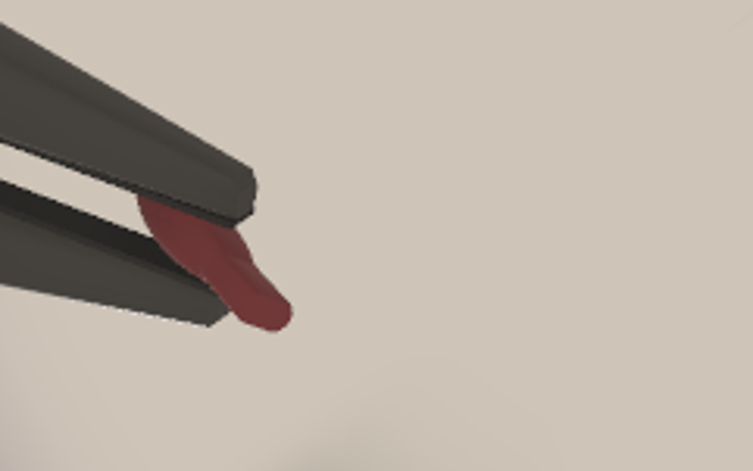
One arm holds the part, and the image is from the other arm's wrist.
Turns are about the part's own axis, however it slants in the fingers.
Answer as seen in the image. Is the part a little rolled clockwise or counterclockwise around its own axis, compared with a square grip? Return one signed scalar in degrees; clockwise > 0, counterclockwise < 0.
25.4
